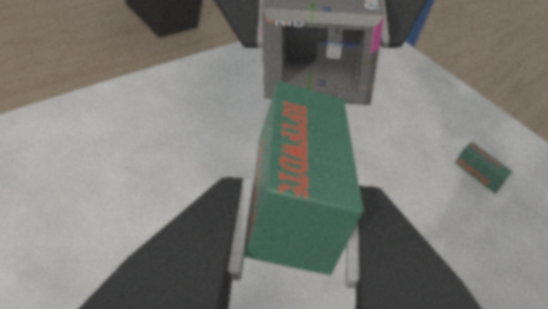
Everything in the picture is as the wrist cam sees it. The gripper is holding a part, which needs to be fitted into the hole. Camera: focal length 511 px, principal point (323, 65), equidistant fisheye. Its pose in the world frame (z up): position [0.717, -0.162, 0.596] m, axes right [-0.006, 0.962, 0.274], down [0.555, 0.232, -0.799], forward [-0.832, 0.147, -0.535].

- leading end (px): (300, 118)
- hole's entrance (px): (321, 60)
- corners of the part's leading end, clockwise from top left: (277, 80), (344, 98), (322, 154), (259, 137)
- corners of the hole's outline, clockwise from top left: (281, 25), (365, 30), (357, 92), (281, 87)
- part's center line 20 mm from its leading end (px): (300, 157)
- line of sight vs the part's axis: 29°
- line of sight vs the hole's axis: 39°
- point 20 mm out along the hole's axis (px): (318, 104)
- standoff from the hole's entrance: 22.0 mm
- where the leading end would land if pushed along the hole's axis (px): (305, 69)

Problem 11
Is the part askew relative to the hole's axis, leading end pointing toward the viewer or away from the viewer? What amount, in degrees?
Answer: 17° away

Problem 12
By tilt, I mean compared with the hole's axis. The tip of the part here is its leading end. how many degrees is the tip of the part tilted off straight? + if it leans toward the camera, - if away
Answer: -17°

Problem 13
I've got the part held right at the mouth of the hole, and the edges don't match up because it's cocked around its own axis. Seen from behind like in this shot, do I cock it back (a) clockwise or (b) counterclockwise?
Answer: b

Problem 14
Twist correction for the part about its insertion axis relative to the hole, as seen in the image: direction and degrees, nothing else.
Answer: counterclockwise 15°

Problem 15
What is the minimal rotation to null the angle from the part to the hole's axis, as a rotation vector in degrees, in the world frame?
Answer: [0, 17, 0]

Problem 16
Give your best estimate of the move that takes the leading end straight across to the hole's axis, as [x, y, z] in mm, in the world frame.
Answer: [0.5, 3.8, 5.1]

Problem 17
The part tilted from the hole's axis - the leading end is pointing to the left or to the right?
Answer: left

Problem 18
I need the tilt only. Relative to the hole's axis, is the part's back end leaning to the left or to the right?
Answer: right

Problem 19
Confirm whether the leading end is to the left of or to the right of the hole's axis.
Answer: left

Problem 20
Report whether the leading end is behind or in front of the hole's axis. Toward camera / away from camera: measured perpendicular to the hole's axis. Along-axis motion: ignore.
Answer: behind

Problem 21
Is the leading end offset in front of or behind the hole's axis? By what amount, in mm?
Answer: 4.2 mm behind

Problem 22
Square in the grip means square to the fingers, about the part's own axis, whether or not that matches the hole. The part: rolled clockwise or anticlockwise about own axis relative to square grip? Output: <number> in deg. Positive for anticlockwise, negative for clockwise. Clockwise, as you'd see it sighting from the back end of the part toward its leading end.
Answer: -15
